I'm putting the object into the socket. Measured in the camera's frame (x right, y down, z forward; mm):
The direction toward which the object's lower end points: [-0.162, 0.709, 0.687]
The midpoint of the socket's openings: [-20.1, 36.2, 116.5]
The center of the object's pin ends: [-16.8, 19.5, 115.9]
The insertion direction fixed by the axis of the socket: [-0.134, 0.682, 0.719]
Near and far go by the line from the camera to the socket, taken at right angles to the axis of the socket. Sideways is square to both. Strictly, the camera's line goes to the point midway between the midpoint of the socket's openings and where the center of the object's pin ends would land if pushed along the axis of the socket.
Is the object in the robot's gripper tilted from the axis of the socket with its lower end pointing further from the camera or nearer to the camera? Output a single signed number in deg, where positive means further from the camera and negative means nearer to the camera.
-2.3

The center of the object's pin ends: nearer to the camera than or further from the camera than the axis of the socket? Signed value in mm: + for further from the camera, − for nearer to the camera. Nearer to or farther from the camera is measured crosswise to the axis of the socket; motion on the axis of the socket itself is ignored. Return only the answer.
+11.6

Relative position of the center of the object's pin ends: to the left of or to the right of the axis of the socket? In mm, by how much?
2.6 mm right

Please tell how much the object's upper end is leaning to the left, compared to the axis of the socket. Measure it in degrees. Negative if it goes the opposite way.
-1.8
